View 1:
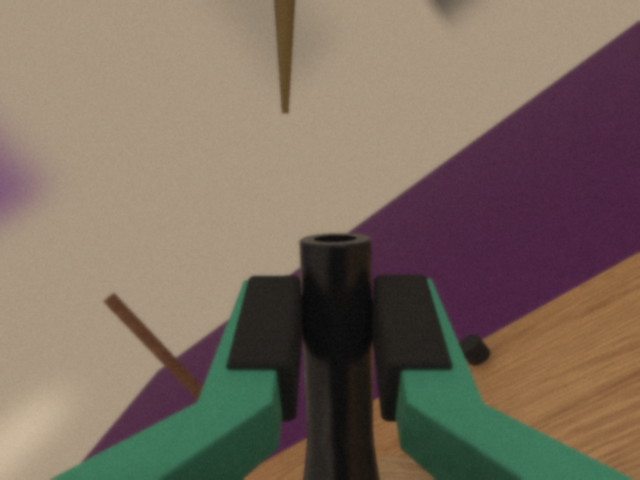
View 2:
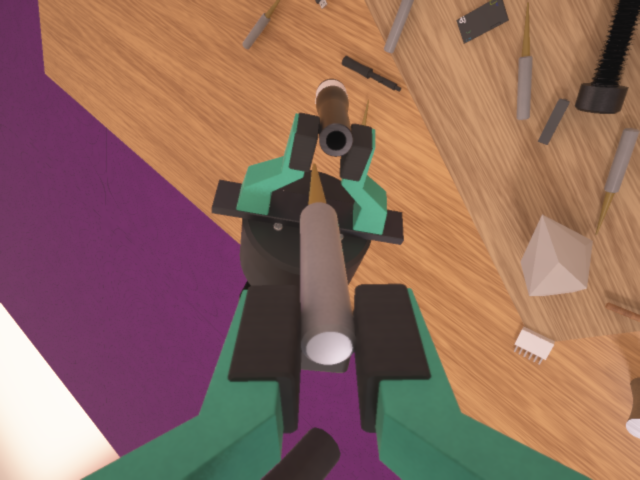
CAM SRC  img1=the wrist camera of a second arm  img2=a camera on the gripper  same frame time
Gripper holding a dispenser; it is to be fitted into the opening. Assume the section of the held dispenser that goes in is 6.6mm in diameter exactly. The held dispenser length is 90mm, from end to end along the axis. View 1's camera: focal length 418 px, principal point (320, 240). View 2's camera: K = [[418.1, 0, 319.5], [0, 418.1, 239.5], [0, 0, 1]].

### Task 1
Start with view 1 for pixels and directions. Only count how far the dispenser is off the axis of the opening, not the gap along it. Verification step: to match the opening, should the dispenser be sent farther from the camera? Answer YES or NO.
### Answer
YES

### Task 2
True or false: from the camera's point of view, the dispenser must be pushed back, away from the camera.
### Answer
True

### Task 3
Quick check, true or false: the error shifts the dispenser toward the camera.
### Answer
True

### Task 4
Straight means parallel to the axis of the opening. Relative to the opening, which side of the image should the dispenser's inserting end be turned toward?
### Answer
Right

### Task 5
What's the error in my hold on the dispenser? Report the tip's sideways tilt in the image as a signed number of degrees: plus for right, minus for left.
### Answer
-2°

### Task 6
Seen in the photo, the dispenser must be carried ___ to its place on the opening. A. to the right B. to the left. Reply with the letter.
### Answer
A

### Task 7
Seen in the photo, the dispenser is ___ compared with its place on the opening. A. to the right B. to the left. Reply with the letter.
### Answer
B
